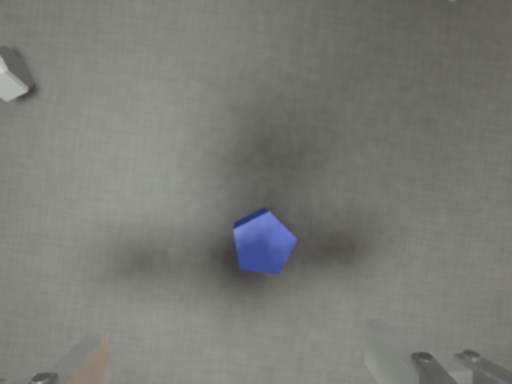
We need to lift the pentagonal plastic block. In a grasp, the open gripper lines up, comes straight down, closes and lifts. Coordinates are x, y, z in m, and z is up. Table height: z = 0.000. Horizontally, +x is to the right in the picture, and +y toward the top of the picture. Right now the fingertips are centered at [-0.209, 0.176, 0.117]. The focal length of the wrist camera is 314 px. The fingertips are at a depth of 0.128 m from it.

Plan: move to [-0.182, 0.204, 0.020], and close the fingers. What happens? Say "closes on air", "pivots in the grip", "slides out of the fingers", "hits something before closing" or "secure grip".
secure grip

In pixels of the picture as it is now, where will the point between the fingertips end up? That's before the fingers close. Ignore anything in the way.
[276, 234]

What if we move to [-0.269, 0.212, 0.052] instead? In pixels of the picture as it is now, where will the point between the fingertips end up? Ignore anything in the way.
[138, 233]

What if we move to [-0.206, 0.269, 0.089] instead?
[245, 129]
